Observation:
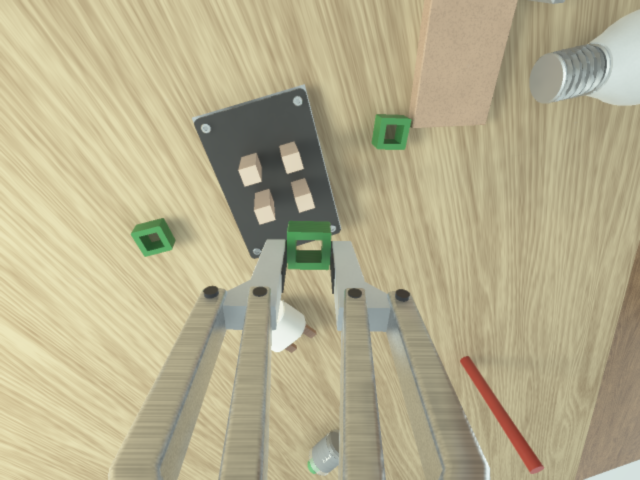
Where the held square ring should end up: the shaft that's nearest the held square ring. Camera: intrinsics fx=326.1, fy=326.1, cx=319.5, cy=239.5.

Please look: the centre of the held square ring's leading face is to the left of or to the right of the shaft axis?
left
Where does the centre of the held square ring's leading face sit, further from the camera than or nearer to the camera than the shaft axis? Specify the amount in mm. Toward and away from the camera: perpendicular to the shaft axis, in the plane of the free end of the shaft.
further, 3 mm
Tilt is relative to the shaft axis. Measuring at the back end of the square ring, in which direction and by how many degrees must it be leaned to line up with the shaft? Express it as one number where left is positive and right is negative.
-8°
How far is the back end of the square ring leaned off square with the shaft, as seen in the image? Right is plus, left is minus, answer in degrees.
-8°
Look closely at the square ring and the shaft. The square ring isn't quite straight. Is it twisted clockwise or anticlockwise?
clockwise
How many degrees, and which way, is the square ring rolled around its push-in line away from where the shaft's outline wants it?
16° clockwise.
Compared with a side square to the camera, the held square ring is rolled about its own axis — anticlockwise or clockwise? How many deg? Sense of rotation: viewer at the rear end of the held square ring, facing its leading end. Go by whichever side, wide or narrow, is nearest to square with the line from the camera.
0°
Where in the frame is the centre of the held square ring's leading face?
(309, 239)
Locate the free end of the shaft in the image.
(304, 202)
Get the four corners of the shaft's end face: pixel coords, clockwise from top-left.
(294, 197), (310, 193), (314, 207), (299, 212)
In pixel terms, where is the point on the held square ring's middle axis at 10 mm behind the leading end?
(308, 250)
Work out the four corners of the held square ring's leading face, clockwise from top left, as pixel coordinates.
(288, 220), (330, 221), (328, 256), (289, 256)
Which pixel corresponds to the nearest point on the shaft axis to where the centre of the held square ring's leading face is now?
(313, 230)
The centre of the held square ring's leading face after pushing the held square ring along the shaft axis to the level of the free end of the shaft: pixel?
(301, 209)
